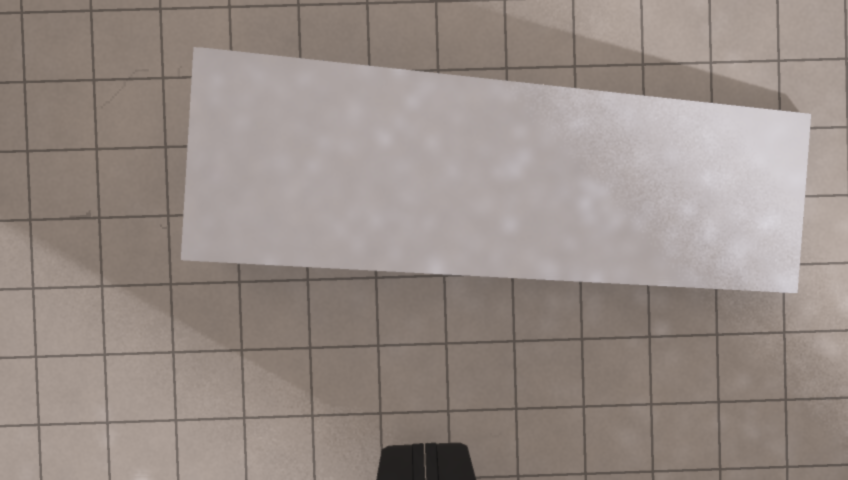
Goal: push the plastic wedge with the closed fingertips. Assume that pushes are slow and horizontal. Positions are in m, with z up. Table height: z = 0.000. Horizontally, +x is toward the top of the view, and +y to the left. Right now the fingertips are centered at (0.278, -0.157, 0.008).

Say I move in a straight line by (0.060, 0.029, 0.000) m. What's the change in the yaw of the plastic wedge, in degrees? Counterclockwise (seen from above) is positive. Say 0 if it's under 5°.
-24

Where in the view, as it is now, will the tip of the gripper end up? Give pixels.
(272, 135)

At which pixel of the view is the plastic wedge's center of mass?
(439, 177)

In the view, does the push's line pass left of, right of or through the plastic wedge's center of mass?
Left of it
